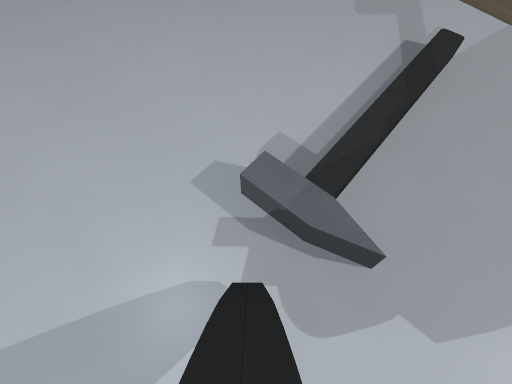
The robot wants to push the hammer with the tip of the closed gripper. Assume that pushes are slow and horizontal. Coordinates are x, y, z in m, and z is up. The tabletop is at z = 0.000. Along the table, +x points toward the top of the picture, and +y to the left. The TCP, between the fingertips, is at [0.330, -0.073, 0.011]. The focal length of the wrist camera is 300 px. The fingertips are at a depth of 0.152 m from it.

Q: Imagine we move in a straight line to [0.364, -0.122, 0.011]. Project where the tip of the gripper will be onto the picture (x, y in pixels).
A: [334, 226]

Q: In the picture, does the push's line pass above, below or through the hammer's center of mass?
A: Below it

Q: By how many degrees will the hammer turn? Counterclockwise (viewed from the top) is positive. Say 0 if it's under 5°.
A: 18

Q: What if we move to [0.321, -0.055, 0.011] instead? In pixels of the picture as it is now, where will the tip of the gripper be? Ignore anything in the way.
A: [210, 307]

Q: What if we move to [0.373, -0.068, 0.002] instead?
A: [239, 219]
